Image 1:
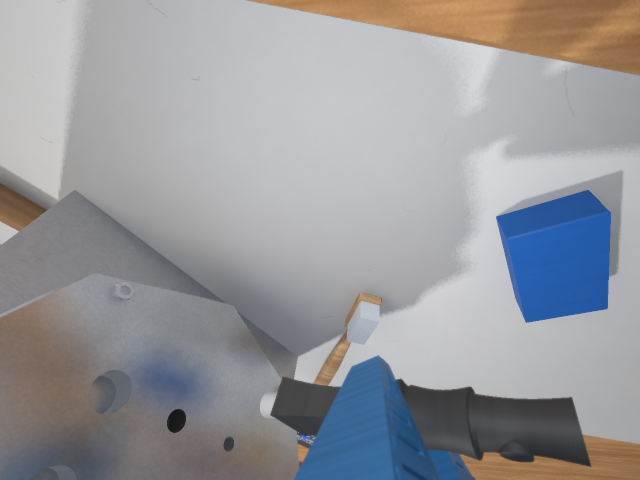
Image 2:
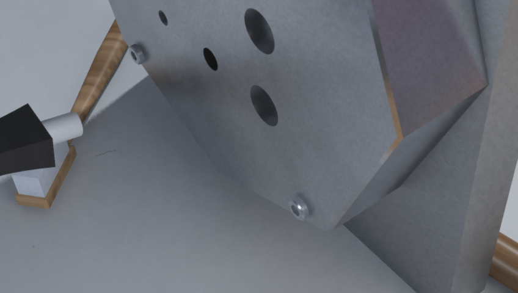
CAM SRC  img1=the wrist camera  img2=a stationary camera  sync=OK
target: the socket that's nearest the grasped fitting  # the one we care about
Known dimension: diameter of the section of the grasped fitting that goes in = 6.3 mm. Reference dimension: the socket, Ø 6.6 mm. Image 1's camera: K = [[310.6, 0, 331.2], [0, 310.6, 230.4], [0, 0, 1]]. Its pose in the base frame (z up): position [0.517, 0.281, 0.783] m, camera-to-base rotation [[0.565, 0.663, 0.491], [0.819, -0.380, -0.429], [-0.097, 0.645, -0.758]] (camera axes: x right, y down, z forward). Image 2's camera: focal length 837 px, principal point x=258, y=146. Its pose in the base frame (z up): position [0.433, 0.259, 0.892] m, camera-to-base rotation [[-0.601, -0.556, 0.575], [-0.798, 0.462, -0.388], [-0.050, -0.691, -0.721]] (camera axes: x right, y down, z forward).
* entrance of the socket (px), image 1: x=176, y=420
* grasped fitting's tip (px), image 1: x=267, y=404
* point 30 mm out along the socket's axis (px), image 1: x=242, y=407
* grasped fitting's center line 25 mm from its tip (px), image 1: x=346, y=411
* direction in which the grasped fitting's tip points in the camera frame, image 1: [-0.83, 0.23, 0.52]
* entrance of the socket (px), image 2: x=210, y=59
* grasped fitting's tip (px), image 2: x=77, y=123
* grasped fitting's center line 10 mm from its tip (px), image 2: x=38, y=135
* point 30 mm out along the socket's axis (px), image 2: x=110, y=110
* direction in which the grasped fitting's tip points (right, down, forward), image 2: [0.83, -0.31, 0.46]
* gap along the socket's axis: 38.2 mm
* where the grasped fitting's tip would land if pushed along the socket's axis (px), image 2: x=207, y=57
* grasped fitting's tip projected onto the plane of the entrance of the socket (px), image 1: x=181, y=421
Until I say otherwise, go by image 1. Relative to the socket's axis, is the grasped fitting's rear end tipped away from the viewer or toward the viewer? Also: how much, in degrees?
toward, 1.1°
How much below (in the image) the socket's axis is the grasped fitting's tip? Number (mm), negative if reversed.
0.4
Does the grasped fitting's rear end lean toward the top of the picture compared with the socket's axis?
no
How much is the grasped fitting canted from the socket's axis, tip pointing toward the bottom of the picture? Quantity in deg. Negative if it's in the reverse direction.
-10.0
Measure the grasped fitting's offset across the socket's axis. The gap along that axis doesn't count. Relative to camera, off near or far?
Far
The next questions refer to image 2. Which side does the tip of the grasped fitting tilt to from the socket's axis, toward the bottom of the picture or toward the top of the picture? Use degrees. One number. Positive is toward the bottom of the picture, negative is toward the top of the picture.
9.2
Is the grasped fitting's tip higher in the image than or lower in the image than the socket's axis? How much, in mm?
higher, 0.9 mm
